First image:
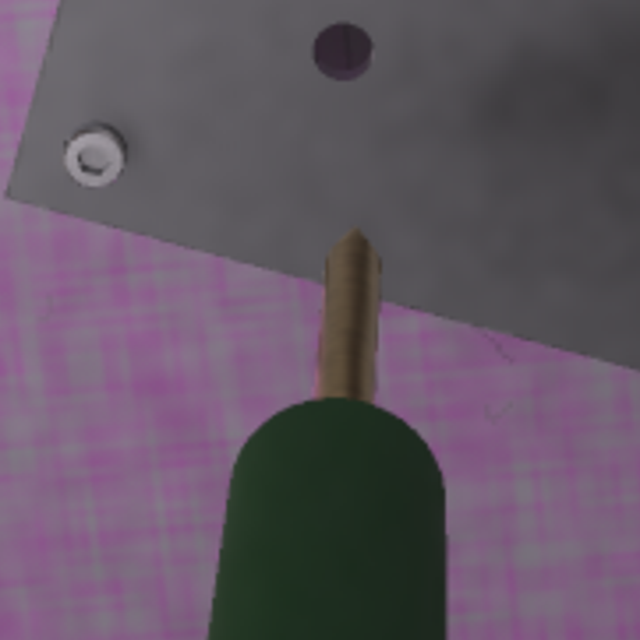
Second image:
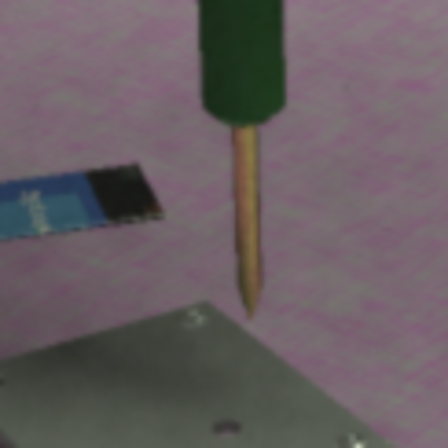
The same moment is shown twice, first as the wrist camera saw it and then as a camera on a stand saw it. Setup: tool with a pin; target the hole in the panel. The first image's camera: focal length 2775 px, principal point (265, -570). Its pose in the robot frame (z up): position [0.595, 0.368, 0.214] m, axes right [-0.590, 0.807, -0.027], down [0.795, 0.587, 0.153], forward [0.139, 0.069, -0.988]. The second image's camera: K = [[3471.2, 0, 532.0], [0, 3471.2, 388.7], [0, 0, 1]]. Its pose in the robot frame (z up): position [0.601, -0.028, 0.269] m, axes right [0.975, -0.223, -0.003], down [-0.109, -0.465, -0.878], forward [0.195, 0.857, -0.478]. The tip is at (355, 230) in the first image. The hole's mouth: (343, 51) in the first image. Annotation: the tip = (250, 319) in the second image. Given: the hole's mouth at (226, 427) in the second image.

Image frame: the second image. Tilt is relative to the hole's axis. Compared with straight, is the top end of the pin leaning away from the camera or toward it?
Toward

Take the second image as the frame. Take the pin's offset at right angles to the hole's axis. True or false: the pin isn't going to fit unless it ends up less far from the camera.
True
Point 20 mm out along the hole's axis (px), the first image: (343, 167)
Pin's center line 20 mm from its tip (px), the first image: (346, 371)
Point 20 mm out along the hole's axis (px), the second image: (219, 305)
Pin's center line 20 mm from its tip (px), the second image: (246, 196)
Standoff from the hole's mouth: 14.8 mm
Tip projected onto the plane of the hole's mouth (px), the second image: (255, 409)
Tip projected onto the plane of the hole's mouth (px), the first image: (354, 140)

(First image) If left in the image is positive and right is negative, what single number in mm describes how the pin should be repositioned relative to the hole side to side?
+0.8 mm
